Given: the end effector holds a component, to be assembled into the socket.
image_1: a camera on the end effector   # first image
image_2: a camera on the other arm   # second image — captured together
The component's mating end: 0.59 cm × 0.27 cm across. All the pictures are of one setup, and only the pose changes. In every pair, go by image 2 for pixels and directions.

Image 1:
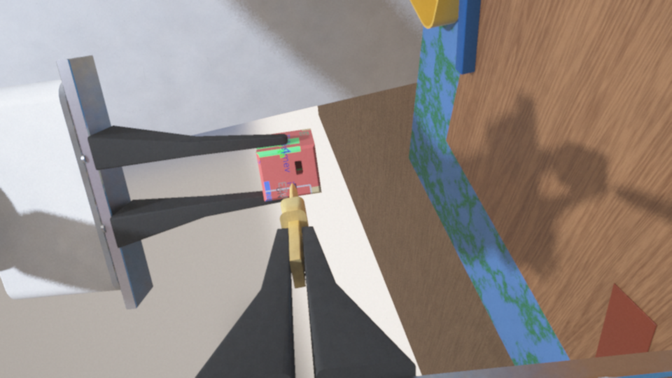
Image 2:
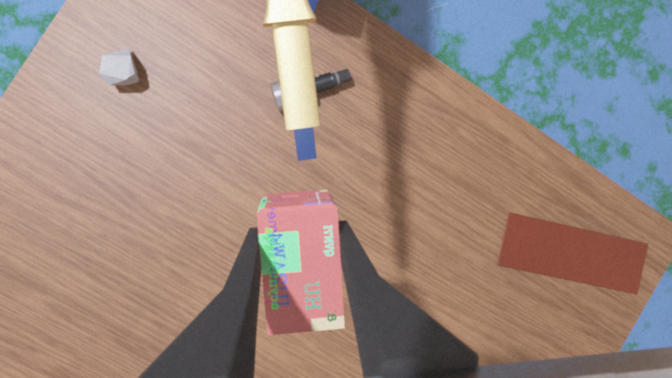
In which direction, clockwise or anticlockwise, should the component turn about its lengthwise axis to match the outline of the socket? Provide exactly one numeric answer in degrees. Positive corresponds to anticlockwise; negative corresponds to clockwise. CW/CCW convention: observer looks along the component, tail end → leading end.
-1
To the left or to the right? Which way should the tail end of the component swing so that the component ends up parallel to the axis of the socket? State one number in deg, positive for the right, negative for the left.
3
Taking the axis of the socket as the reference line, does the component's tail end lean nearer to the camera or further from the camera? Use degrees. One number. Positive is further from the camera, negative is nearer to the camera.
0
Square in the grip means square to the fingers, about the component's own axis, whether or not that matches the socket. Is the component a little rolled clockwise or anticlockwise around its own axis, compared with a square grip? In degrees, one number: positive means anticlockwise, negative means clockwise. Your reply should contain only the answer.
6
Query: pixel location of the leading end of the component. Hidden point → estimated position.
(307, 159)
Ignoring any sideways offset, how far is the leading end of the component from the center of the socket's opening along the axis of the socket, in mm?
11.7 mm

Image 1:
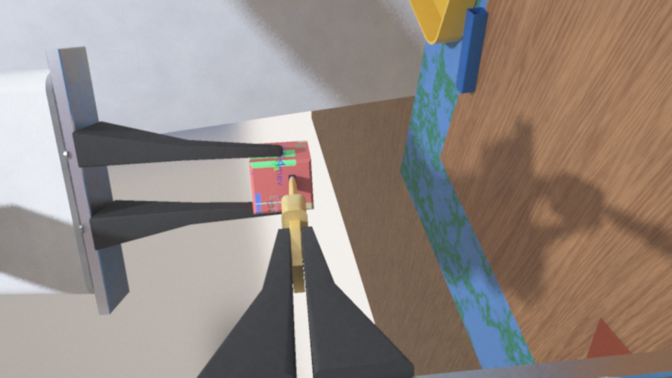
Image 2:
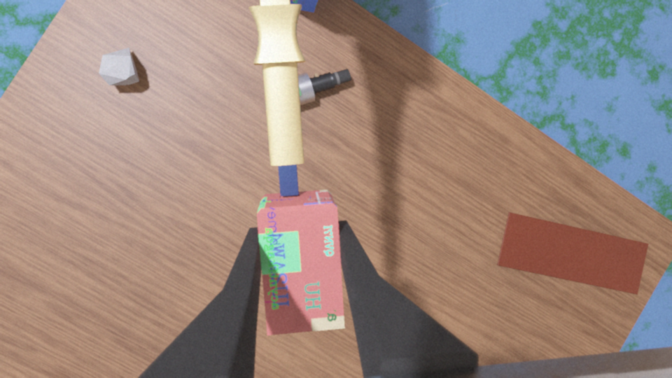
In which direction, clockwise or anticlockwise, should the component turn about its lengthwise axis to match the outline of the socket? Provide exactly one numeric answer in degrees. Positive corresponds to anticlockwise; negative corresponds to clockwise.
0
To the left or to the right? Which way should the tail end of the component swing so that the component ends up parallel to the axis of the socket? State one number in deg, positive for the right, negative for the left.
0
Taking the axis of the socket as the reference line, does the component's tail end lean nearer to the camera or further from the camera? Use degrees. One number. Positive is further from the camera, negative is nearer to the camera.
0
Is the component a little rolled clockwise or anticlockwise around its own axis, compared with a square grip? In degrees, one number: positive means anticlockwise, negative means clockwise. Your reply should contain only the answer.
0
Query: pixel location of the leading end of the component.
(289, 194)
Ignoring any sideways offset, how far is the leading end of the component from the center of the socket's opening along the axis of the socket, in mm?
0.4 mm

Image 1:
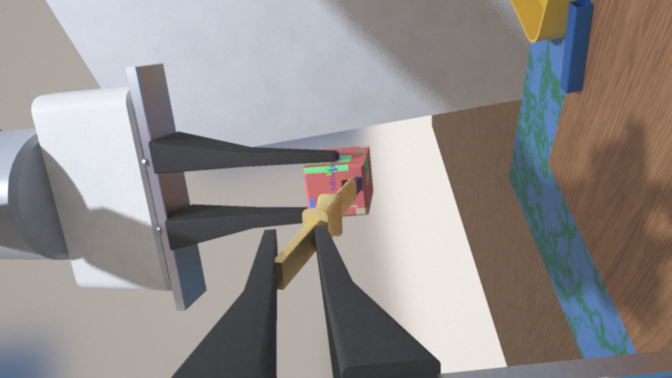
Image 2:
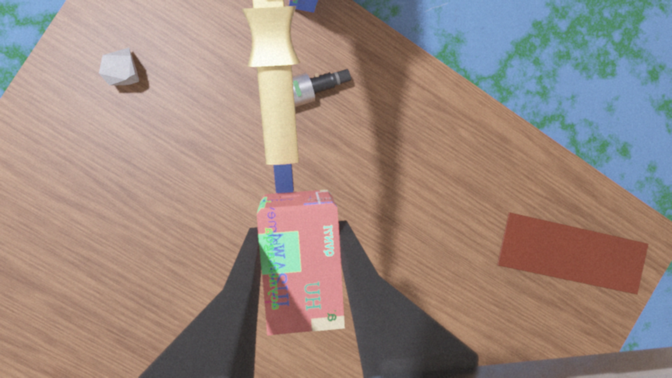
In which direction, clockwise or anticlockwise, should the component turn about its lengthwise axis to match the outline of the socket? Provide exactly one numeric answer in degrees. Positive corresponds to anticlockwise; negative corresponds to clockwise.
4
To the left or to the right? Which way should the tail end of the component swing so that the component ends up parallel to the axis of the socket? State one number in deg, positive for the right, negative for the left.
0
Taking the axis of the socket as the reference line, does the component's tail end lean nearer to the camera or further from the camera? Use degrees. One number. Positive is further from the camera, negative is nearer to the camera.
-9
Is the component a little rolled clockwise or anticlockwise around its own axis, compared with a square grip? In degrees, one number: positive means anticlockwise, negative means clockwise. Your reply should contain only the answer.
0
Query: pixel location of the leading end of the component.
(284, 191)
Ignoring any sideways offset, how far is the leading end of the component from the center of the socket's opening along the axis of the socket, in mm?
0.6 mm
